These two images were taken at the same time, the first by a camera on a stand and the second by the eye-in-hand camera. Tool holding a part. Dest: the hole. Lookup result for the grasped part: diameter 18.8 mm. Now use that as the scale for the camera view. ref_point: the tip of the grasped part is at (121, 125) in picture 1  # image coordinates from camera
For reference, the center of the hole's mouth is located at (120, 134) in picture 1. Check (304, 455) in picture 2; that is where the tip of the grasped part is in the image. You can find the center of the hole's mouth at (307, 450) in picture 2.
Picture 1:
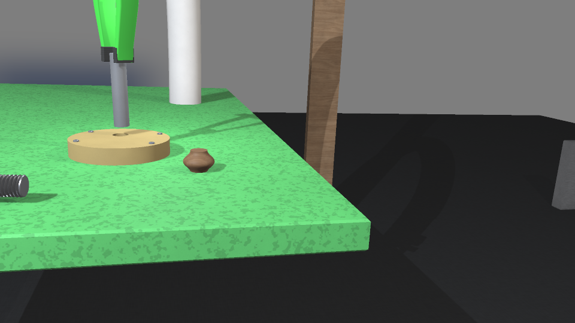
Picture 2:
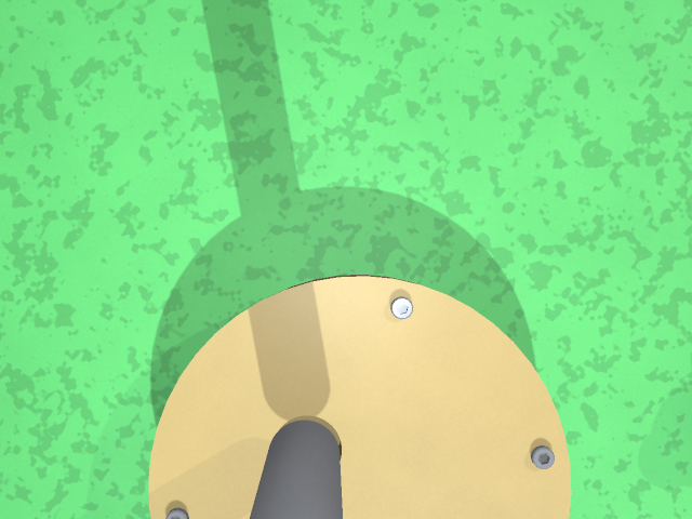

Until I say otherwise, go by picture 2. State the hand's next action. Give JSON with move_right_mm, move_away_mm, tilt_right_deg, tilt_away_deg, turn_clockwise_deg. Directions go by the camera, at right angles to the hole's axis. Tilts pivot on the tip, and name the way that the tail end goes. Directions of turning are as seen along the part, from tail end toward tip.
{"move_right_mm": 0.6, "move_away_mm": 2.3, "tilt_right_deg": -2, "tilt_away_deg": -2, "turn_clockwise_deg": 0}
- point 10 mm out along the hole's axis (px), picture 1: (120, 127)
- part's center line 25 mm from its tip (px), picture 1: (120, 106)
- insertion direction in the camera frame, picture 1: [-0.05, 0.97, 0.24]
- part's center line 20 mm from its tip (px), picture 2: (300, 487)
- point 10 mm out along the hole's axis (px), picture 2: (304, 462)
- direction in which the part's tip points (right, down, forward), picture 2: [-0.03, -0.05, 1.00]
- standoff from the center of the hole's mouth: 11.4 mm
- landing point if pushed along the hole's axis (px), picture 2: (306, 441)
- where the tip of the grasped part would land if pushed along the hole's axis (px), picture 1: (122, 134)
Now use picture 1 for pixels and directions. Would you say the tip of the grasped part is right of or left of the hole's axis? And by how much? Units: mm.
1.9 mm right
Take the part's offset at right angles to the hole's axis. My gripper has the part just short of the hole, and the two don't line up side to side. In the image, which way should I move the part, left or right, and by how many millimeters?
Left, 1.9 mm
